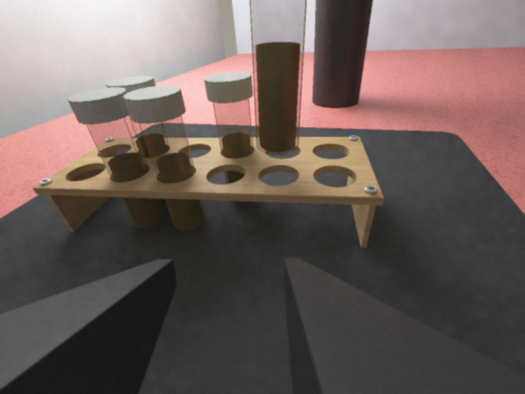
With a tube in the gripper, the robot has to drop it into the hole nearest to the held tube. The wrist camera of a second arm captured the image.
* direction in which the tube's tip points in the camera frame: [0.03, 0.80, 0.60]
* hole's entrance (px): (278, 174)
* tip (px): (277, 146)
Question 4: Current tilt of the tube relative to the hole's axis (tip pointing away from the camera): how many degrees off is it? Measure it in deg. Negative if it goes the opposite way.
1.4
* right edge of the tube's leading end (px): (296, 146)
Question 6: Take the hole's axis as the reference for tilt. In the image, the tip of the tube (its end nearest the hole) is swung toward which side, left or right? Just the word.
left
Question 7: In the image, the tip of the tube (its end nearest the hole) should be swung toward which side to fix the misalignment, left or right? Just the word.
right
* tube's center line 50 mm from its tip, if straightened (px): (273, 43)
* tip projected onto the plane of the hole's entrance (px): (278, 175)
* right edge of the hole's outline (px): (299, 173)
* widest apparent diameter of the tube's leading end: 38 px
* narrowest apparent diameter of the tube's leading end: 17 px
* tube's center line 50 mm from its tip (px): (277, 44)
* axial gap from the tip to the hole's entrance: 18.9 mm
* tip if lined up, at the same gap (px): (277, 145)
